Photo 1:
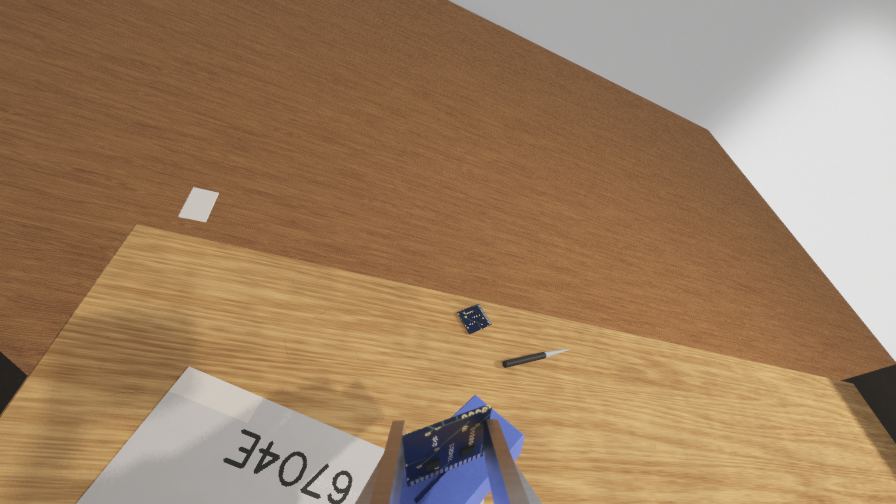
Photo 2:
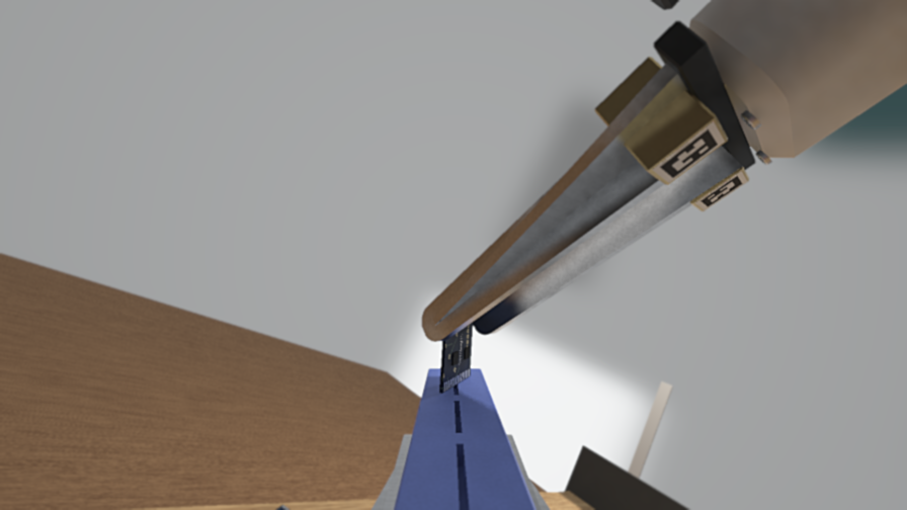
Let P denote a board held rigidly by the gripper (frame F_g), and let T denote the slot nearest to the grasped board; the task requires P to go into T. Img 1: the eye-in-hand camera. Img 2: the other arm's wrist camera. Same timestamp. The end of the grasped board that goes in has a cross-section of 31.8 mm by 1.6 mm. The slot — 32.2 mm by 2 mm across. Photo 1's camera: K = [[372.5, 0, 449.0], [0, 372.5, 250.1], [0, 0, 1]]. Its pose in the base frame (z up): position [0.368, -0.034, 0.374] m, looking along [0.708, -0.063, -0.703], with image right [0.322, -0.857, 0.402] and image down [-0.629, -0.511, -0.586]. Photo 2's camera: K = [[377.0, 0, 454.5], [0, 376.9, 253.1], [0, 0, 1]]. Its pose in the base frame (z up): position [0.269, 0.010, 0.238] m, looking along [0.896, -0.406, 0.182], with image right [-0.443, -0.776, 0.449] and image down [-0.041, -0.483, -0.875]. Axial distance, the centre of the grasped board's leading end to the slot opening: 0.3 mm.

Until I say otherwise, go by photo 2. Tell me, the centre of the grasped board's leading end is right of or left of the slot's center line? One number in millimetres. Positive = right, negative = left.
0.2
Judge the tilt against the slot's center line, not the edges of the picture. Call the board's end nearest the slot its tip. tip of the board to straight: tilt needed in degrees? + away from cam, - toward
-2°
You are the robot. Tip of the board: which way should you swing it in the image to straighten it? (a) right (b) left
a
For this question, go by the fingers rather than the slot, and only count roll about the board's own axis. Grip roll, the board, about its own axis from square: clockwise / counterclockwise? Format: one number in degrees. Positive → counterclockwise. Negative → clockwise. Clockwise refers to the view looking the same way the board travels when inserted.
20
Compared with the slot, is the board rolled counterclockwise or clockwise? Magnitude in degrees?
24° clockwise
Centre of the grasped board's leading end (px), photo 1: (445, 469)
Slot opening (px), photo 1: (445, 469)
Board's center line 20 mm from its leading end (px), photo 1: (447, 446)
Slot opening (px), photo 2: (455, 384)
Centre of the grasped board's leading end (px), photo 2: (456, 384)
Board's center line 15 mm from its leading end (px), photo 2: (457, 350)
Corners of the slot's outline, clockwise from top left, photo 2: (453, 376), (457, 376), (458, 394), (453, 394)
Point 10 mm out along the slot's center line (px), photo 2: (455, 361)
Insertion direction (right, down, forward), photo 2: [0.00, 1.00, -0.09]
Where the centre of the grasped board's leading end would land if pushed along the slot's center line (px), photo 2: (456, 384)
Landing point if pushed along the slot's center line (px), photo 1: (445, 469)
